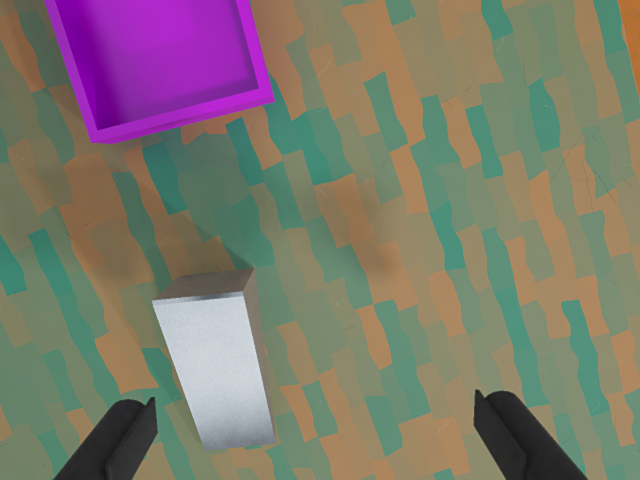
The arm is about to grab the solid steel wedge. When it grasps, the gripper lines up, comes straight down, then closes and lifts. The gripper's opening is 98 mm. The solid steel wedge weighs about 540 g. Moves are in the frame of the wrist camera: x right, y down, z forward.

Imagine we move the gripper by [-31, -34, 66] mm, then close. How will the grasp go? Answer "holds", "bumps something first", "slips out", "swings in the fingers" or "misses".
holds

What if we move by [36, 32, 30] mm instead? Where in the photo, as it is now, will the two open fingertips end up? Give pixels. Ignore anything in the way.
[282, 469] and [544, 463]

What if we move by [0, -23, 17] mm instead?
[173, 328] and [458, 322]

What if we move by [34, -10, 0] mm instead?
[268, 383] and [584, 376]

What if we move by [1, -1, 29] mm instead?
[187, 382] and [452, 376]
